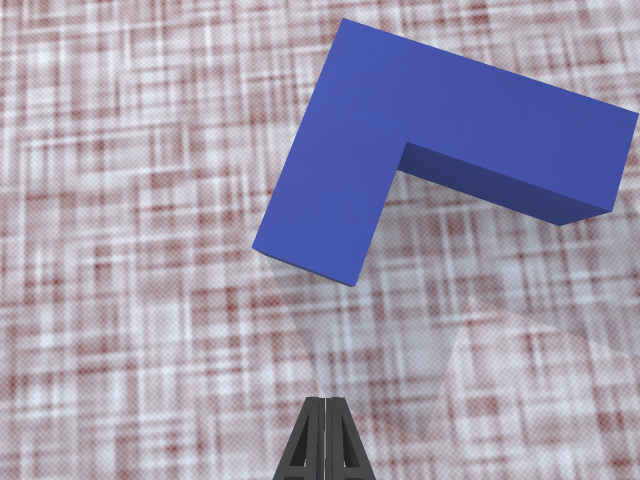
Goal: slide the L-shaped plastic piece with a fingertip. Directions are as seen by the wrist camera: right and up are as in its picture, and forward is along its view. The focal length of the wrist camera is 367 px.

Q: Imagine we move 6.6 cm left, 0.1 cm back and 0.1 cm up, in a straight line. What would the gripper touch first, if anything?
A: Nothing

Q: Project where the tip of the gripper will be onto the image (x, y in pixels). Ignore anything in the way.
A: [63, 407]

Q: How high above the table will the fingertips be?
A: 1.2 cm
